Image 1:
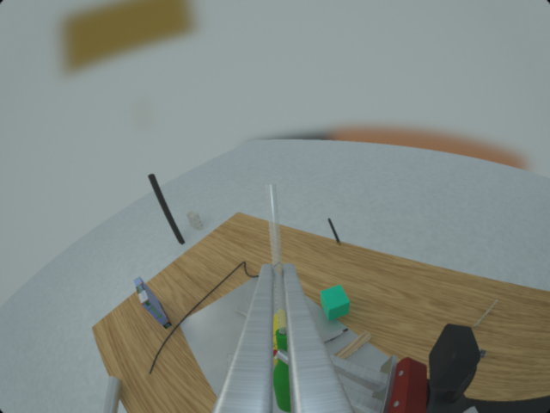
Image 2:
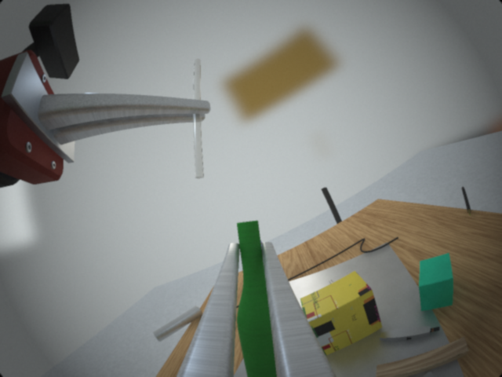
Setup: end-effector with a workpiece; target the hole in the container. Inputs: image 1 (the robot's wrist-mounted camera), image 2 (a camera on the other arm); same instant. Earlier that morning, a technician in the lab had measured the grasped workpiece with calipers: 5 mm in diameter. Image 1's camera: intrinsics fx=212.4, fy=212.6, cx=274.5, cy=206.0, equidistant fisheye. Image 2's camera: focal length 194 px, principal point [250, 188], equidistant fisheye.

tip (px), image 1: [283, 331]
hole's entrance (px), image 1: [283, 332]
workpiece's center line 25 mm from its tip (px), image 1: [280, 301]
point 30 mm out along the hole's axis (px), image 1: [280, 303]
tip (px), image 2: [199, 177]
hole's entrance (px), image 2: [247, 221]
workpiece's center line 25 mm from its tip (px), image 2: [197, 136]
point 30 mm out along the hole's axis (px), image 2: [241, 173]
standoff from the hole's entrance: 27.3 mm
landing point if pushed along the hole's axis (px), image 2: [204, 226]
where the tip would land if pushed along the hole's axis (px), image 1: [285, 357]
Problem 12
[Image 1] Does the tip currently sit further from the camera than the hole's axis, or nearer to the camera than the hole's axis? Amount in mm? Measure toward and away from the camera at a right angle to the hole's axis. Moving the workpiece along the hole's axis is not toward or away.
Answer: 27.7 mm nearer
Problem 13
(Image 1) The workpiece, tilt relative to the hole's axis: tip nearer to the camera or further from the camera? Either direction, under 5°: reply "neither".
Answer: neither
